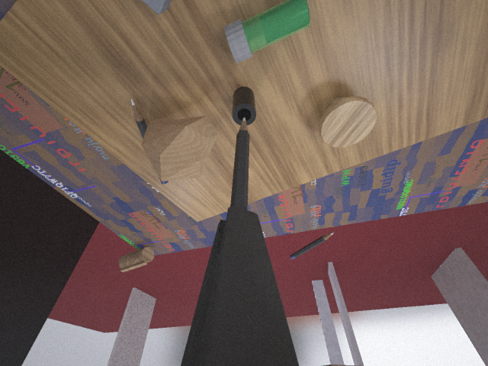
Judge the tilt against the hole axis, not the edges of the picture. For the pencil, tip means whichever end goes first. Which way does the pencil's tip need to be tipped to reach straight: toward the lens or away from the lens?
Away from the lens, by 6°.
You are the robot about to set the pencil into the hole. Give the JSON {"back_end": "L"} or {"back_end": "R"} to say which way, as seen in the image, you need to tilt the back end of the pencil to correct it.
{"back_end": "R"}
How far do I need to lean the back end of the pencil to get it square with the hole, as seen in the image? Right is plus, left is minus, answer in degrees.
3°
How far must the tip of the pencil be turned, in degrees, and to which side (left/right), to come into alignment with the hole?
3 degrees, left
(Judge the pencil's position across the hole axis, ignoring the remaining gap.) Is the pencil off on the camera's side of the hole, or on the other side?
the camera's side
